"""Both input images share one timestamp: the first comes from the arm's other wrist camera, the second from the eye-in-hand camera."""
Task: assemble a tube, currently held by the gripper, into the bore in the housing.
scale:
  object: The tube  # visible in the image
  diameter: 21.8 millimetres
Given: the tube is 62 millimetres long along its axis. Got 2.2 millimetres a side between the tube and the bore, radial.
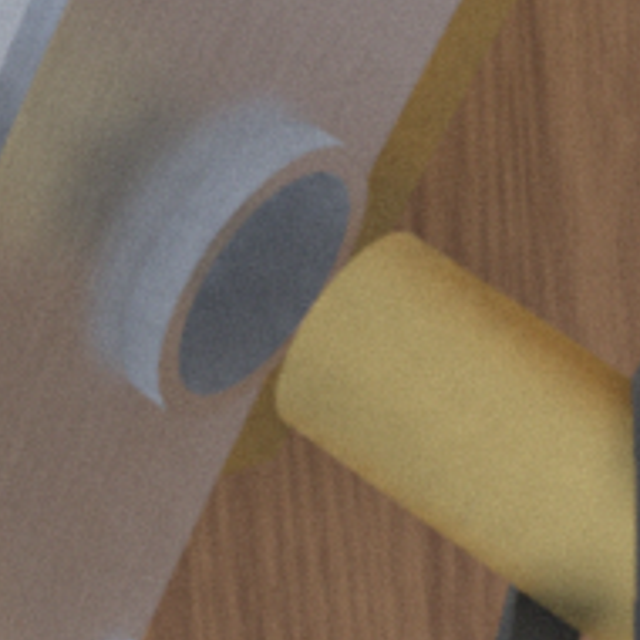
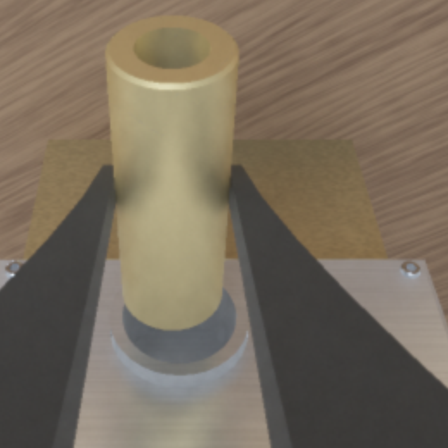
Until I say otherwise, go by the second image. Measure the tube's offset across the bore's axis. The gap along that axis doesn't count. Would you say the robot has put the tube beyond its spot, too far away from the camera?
No
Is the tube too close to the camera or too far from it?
Too close
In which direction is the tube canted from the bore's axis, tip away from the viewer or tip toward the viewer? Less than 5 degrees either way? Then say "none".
none
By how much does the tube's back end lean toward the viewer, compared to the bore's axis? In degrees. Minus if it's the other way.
1
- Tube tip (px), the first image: x=350, y=328
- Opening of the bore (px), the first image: x=266, y=285
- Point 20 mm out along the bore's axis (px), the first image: x=423, y=393
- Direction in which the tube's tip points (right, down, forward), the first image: [-0.82, -0.55, 0.18]
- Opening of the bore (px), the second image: x=179, y=314
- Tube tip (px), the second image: x=172, y=288
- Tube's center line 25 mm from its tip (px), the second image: x=172, y=207
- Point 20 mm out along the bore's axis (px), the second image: x=180, y=255
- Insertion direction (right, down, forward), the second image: [0.00, 0.76, 0.65]
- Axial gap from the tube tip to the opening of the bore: 1.1 cm
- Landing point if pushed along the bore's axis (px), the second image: x=172, y=318
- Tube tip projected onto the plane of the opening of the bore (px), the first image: x=267, y=272
